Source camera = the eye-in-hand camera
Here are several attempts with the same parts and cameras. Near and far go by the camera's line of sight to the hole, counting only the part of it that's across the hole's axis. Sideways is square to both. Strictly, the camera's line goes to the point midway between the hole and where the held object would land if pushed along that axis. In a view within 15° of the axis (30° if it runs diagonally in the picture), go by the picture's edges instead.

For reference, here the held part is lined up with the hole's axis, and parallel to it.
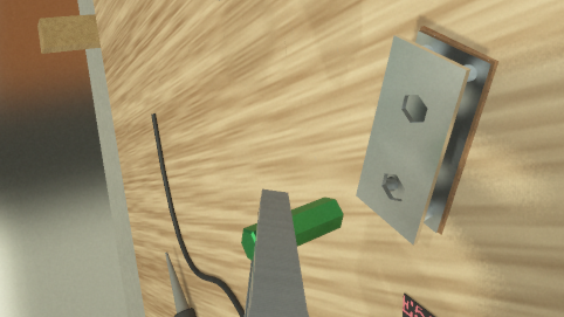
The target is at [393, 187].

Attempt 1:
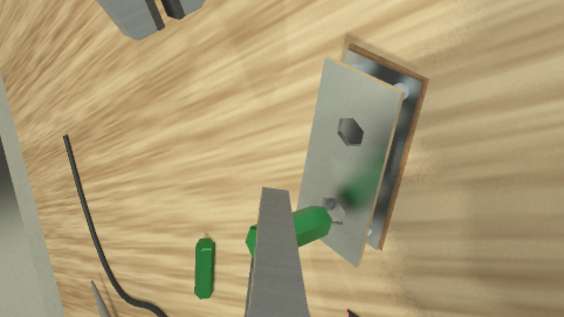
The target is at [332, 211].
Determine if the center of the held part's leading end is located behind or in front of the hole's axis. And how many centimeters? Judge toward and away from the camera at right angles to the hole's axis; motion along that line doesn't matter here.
0.00 cm
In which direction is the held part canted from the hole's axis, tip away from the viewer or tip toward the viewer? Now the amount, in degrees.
14° away
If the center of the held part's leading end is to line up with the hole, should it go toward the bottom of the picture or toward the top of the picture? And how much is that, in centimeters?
0.00 cm
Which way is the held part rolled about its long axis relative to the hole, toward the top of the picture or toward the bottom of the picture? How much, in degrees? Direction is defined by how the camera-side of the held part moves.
0°

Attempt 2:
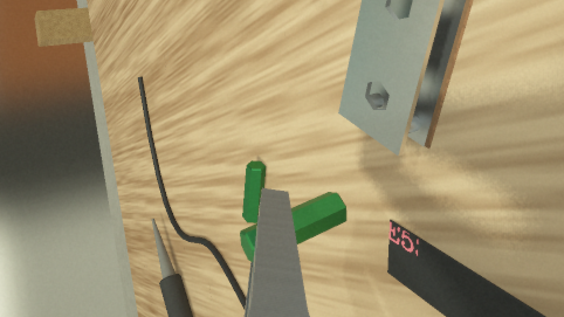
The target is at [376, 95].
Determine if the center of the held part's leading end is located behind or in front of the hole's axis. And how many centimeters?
1.47 cm behind
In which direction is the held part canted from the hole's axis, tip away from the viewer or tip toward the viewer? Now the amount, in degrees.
11° toward
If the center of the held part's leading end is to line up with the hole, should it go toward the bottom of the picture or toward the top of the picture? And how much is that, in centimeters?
2.69 cm up
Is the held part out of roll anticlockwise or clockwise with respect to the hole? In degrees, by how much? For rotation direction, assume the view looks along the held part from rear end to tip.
8° anticlockwise

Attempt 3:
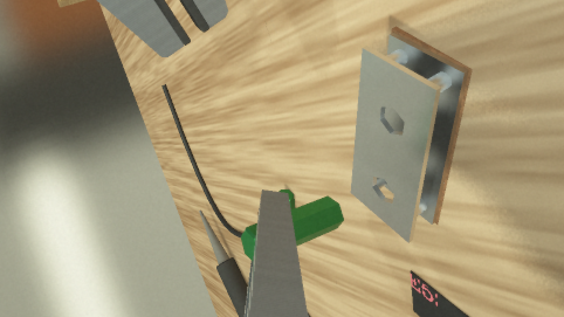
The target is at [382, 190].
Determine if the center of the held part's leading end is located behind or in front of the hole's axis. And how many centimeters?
0.53 cm in front
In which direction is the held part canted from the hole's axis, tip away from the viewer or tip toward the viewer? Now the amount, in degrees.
10° away
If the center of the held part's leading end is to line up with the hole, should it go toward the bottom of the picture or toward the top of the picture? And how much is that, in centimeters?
0.30 cm down
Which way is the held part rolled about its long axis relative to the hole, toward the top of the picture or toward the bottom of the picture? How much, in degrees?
18° down

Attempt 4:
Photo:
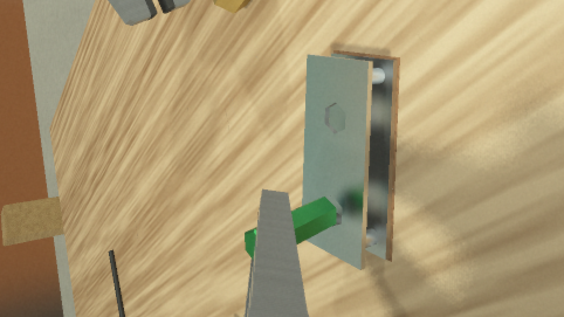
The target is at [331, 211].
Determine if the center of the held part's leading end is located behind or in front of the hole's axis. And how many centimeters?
0.31 cm in front
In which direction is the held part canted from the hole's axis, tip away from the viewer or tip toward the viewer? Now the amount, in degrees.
3° away
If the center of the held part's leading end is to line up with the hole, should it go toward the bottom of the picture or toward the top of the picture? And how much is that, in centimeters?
0.05 cm down
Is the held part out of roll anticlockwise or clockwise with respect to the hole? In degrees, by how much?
0°

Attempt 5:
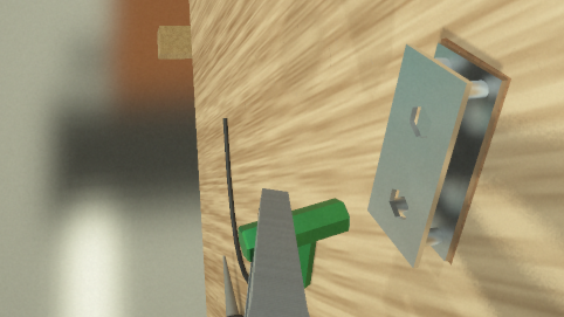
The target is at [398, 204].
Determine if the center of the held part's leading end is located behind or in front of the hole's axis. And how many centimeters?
0.56 cm in front
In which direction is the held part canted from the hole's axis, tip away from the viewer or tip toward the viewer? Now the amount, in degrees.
6° toward
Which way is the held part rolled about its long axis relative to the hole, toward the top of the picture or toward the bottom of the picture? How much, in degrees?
1° down
